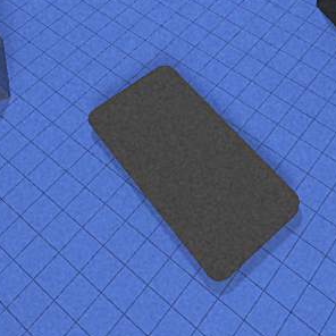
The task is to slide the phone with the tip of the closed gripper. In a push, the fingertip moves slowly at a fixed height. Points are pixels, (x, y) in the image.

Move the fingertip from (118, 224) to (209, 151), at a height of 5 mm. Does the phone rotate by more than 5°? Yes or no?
Yes
